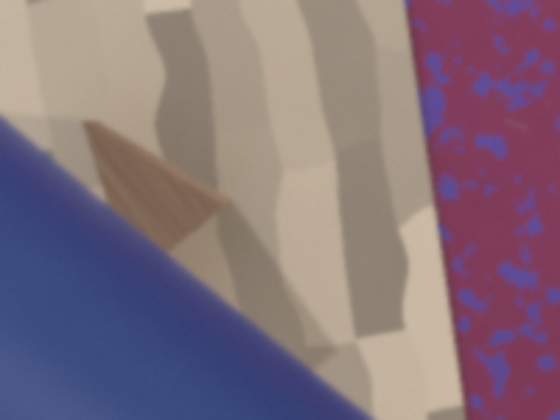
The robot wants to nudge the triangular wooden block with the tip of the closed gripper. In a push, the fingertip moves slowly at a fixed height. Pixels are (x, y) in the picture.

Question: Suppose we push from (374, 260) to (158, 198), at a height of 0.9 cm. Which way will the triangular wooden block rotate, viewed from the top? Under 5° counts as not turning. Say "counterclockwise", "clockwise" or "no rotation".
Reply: counterclockwise
